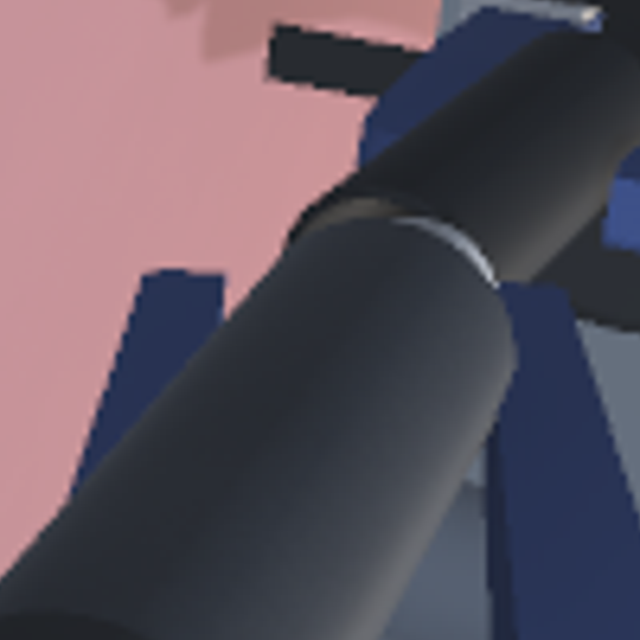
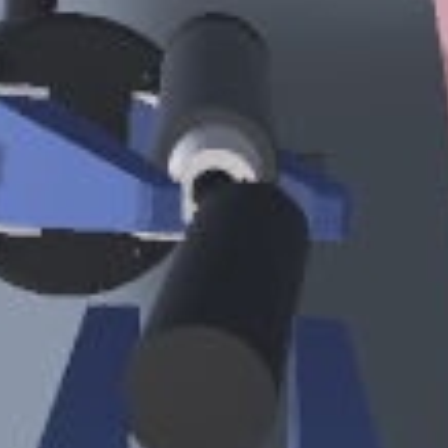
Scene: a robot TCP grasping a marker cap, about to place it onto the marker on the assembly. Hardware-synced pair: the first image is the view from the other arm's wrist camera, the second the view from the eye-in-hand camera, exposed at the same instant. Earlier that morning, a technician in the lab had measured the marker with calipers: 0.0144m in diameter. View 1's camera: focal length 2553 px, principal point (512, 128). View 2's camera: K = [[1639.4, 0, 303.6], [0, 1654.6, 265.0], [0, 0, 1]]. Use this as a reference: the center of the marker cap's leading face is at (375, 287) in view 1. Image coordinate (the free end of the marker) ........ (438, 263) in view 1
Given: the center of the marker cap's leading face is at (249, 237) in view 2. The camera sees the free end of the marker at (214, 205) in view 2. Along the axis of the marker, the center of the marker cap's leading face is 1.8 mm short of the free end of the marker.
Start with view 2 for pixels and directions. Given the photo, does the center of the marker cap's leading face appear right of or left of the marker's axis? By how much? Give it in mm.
Right, 5.0 mm
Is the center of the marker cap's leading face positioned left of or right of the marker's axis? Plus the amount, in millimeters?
Right, 5.0 mm
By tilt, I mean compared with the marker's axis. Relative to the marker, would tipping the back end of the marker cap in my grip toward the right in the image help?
Yes
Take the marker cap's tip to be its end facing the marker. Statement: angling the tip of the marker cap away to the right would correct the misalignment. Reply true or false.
false
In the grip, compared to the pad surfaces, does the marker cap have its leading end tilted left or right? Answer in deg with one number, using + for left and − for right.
-7
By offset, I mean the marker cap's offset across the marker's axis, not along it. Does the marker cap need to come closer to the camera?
Yes.
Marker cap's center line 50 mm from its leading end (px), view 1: (555, 131)
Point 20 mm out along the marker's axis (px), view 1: (489, 189)
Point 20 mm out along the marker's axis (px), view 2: (214, 251)
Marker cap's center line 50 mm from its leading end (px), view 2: (206, 373)
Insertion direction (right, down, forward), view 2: [-0.05, -0.34, 0.94]
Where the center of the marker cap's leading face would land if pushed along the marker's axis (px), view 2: (249, 234)
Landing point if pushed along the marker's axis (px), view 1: (369, 294)
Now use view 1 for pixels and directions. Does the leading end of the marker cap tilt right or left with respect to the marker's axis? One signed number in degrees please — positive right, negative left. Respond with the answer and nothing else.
-7
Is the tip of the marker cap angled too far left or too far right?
Too far left
